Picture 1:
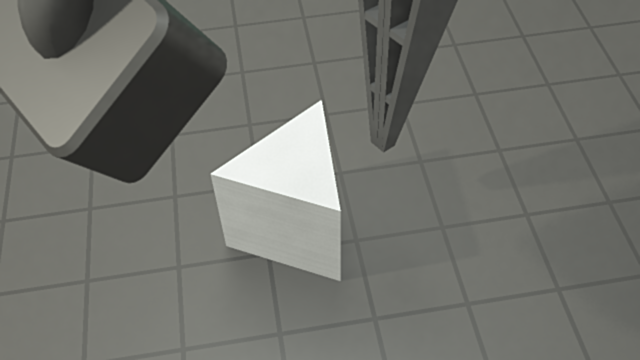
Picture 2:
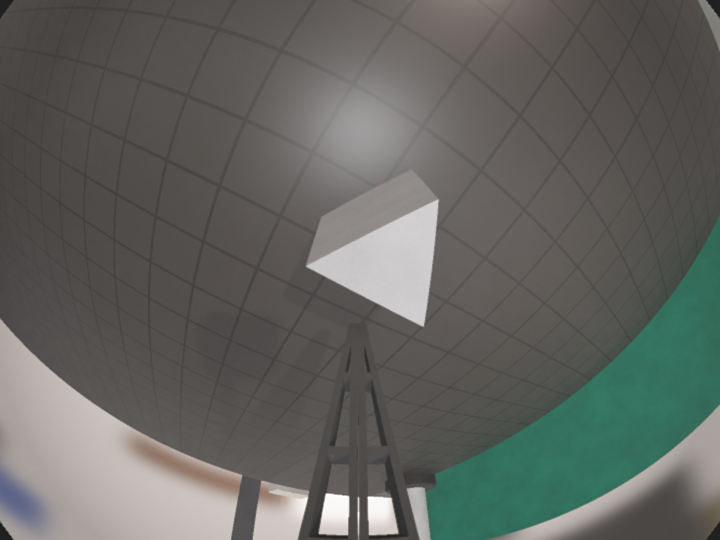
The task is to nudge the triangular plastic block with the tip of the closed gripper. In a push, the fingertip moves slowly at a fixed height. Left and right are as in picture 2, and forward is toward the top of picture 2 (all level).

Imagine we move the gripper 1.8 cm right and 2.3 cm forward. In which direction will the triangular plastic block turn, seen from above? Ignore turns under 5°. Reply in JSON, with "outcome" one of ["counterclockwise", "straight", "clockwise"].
{"outcome": "counterclockwise"}

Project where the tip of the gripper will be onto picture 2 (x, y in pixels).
(406, 282)
